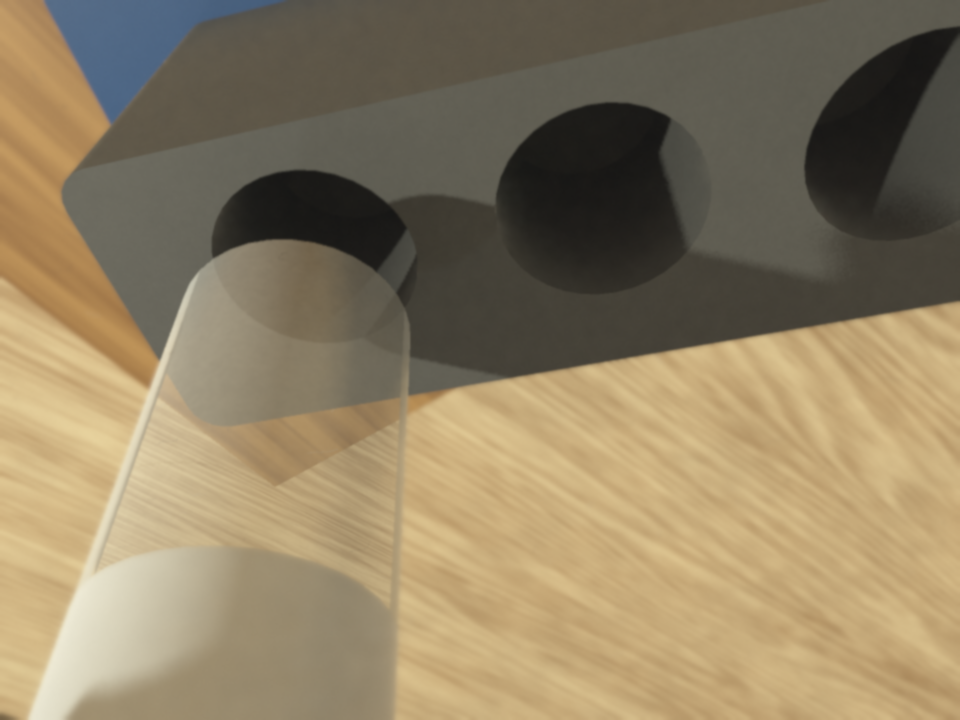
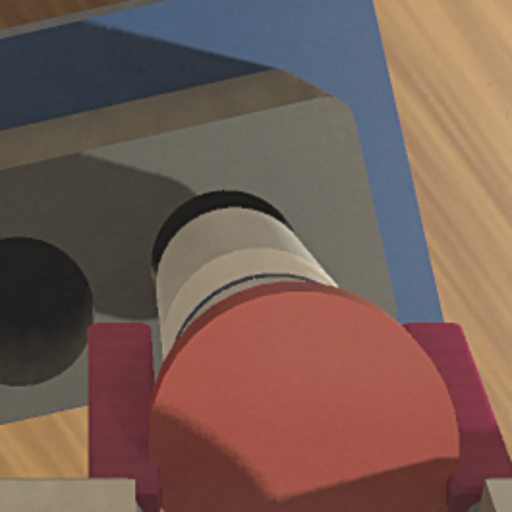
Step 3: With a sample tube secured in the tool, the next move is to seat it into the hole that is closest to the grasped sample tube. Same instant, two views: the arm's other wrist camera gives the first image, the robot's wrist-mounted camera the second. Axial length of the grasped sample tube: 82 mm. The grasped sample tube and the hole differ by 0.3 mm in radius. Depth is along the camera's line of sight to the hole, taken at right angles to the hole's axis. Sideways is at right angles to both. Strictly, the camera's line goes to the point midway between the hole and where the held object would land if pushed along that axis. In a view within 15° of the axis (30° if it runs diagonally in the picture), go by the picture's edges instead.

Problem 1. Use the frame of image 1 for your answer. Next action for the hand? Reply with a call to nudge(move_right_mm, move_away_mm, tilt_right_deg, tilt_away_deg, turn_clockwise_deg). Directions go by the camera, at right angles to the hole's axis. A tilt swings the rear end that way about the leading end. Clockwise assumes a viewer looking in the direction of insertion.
nudge(-0.2, 0.2, -3, -2, 0)
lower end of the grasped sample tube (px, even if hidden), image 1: (298,327)
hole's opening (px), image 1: (315,263)
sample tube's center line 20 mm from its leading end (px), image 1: (274,452)
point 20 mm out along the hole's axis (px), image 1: (289,356)
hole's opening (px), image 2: (226,264)
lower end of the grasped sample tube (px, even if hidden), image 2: (235,286)
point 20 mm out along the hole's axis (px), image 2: (240,294)
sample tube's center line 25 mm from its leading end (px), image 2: (249,320)
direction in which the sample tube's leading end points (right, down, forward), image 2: [0.04, 0.03, 1.00]
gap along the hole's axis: 15 mm
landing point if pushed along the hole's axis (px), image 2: (225,265)
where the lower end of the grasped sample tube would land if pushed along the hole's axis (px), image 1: (317,262)
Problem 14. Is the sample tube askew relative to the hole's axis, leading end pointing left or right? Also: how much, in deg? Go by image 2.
0°
